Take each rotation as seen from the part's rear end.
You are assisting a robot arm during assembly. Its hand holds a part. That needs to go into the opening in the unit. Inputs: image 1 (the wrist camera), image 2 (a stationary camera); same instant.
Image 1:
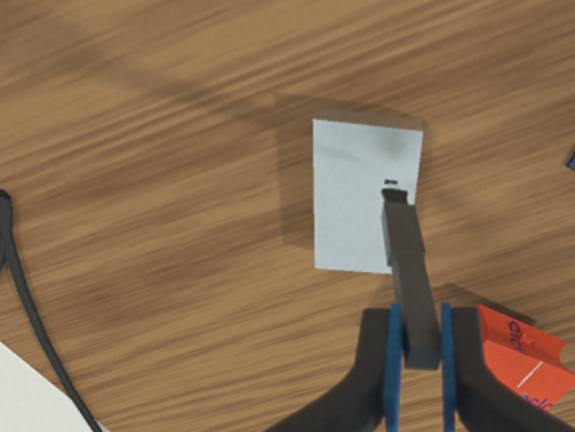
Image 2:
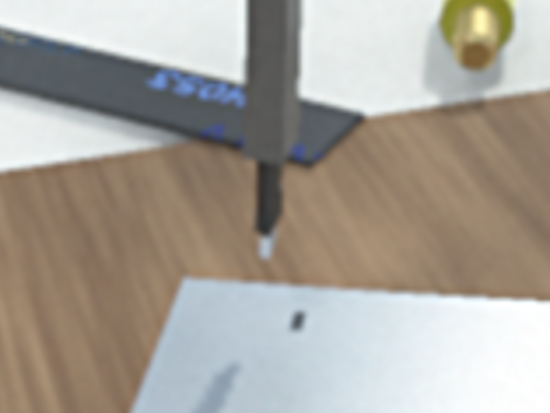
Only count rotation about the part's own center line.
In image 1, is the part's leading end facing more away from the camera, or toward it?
Away
